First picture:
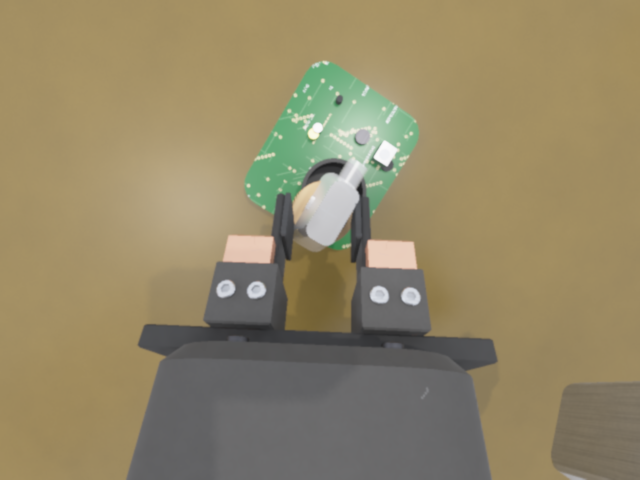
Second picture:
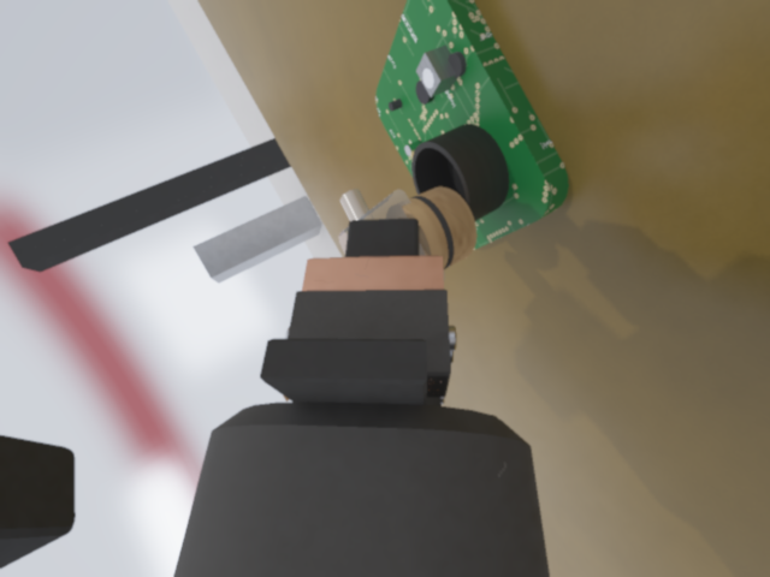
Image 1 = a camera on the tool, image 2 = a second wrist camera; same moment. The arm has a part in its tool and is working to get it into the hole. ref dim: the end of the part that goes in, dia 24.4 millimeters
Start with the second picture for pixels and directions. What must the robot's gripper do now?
Swing the part's back end 3° down in the image and 4° away from the camera, pivoting on its leading end. Move the part 11.6 mm up in the image. Then slide it straight in.
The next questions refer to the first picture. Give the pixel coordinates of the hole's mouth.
[334, 191]
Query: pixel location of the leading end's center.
[318, 212]
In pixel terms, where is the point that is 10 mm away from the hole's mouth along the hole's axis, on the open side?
[336, 190]
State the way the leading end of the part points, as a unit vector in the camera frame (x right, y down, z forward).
[-0.14, -0.10, 0.98]
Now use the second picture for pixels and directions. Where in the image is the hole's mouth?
[438, 188]
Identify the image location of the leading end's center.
[451, 223]
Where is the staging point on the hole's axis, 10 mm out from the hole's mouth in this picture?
[413, 201]
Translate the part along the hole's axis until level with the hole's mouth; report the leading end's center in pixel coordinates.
[454, 221]
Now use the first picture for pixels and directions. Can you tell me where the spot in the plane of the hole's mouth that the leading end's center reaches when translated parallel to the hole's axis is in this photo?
[318, 212]
